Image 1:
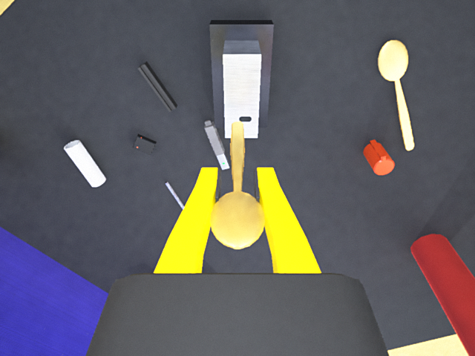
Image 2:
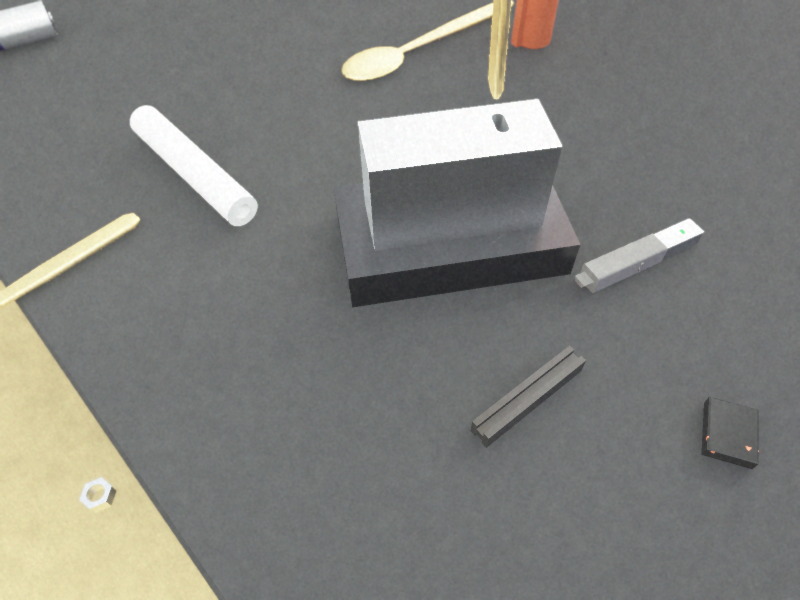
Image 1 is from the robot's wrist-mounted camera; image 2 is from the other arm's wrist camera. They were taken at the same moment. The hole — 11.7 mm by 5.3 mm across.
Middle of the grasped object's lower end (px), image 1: (237, 122)
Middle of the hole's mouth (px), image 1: (245, 119)
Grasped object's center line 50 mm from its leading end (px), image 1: (237, 153)
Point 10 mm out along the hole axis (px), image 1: (245, 124)
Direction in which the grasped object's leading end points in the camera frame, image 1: [0.00, -0.57, 0.82]
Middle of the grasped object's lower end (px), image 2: (494, 94)
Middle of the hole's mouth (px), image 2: (500, 122)
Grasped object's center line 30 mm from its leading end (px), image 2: (501, 13)
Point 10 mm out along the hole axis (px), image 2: (503, 101)
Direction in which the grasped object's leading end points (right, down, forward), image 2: [0.06, 0.58, 0.81]
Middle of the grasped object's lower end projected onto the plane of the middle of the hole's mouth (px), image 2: (489, 135)
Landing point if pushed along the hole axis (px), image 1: (237, 112)
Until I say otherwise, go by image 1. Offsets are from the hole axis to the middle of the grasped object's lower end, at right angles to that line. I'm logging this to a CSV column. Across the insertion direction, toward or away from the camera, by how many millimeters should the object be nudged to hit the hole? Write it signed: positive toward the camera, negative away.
-6.4
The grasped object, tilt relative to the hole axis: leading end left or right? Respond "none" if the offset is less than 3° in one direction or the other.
none
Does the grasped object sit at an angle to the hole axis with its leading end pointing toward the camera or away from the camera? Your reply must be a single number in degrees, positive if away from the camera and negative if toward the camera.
+2
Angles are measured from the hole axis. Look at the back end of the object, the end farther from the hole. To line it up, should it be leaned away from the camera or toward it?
Away
